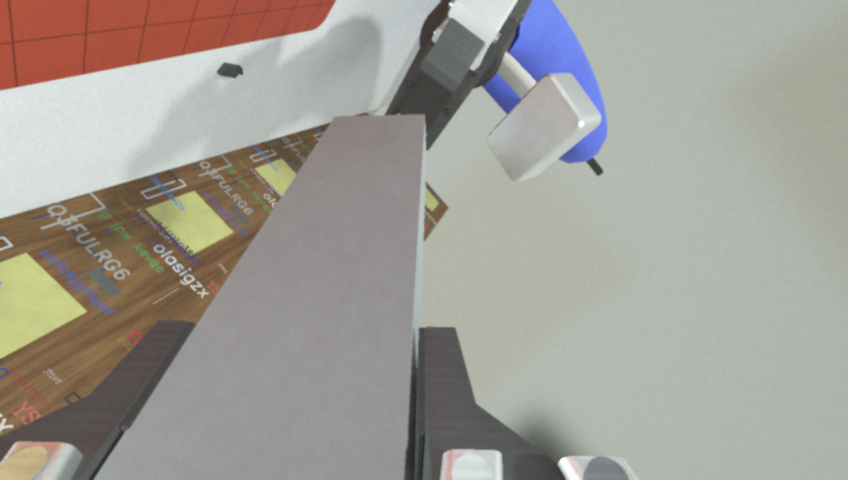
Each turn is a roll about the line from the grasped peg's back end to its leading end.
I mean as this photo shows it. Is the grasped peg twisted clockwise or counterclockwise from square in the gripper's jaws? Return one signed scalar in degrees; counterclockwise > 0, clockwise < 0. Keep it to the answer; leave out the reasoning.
4
